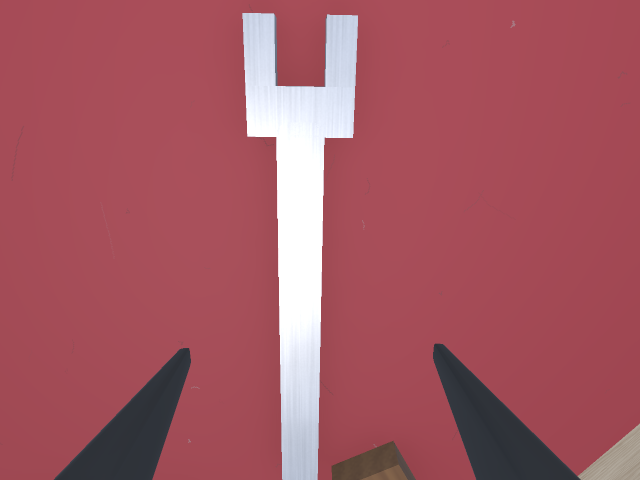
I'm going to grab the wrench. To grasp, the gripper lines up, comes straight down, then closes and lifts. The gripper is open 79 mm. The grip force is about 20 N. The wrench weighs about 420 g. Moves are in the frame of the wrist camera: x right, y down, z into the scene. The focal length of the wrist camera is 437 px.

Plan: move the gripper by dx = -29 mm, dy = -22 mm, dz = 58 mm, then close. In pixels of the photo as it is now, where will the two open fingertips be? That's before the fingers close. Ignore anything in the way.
[164, 273] and [337, 271]

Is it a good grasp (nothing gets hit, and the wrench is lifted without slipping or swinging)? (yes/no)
yes

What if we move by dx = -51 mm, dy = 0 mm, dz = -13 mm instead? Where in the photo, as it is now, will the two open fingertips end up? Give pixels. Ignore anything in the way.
[4, 367] and [274, 362]

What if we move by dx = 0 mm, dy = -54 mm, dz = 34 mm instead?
[215, 199] and [411, 197]

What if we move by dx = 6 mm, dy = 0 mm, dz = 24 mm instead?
[223, 338] and [431, 334]

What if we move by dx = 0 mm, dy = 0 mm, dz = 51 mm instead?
[225, 324] and [403, 321]
